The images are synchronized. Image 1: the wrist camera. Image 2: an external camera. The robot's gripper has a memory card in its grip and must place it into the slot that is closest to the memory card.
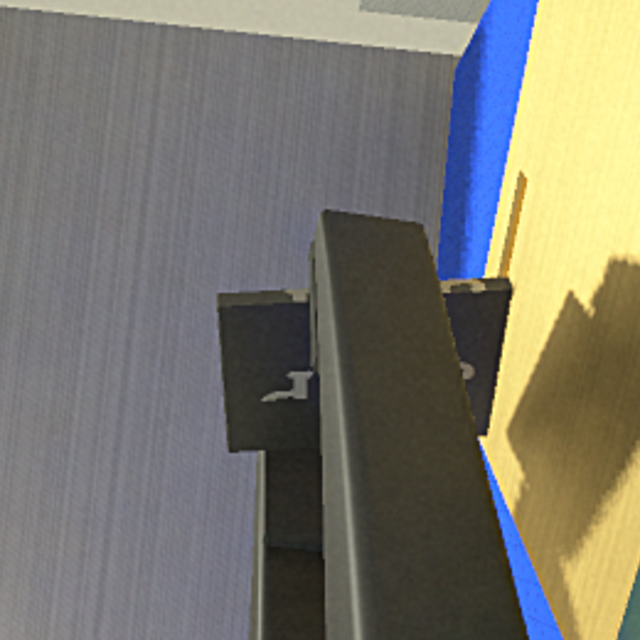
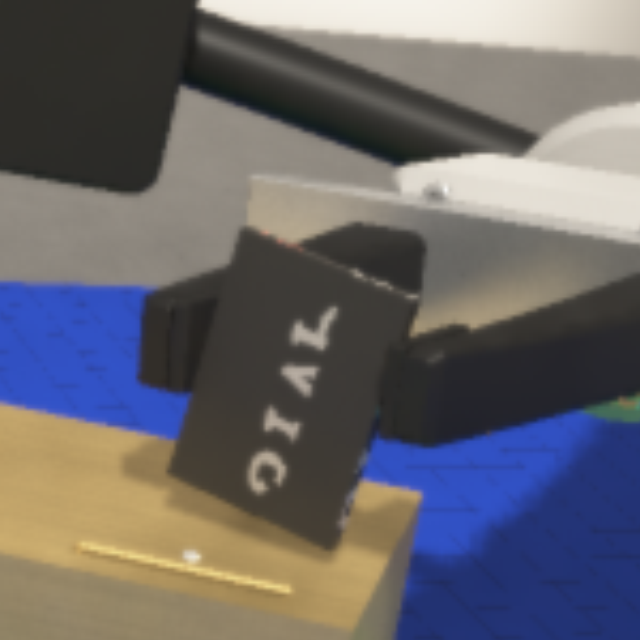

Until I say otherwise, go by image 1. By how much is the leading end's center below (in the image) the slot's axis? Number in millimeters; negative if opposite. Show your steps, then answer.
Leading end at x=498, y=361, slot at x=503, y=273
Gap along the axis ≈ 3.6 mm
Pushed straight in, it lands at x=529, y=363
Its miss has a component of 87.5 px down in the image
Scale that way ≈ 8.27 px/mm
Offset = 87.5 / 8.27 = 10.6 mm
Answer: 10.6

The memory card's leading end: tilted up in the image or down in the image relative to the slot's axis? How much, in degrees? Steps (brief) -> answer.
Leading end at x=498, y=361
30 mm back along its center line: x=239, y=377
If it were straight, that would be at x=240, y=344
The difference has a component of 33.2 px down in the image
At about 8.76 px/mm, that's 33.2 / 8.76 = 3.8 mm
Its tail end leans asin(3.8 / 30) = 7° that way, so its leading end points up in the image
Answer: 7 degrees up

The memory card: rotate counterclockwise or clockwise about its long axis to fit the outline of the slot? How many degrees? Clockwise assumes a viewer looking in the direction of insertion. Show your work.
Across its leading end, its midline runs from x=496, y=354 to x=500, y=367
Matched to the slot, that would run from x=496, y=357 to x=500, y=365
So it's rolled about 18° clockwise
Answer: 18 degrees counterclockwise

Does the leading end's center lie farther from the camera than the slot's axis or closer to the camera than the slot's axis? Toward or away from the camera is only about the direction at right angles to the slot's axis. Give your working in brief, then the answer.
Image 1: leading end at x=498, y=361, slot at x=503, y=273
Image 2: leading end at x=250, y=511, slot at x=181, y=569
Let g be the gap along the axis, d the offset away from image 1's camera, and s the offset downward in image 1
s ≈ 10.6 mm
In image 1 it looks -0.4 mm out along the axis: 0.96 g + 0.28 d - 0.01 s = -0.4
In image 2 it looks 8.3 mm out along the axis: 0.95 g - 0.3 d + 0.07 s = 8.3
Solving: g = 3.7 mm, d = -13.6 mm
Answer: Closer

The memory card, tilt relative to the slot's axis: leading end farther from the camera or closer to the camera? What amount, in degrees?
3 degrees closer

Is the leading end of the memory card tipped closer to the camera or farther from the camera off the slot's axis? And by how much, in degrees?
3 degrees closer
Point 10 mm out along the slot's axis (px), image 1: x=425, y=267
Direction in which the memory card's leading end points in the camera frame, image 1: [1.00, -0.06, 0.03]
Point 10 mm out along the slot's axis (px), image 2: x=194, y=487
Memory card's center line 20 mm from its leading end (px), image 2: x=299, y=358
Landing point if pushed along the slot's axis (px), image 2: x=245, y=539
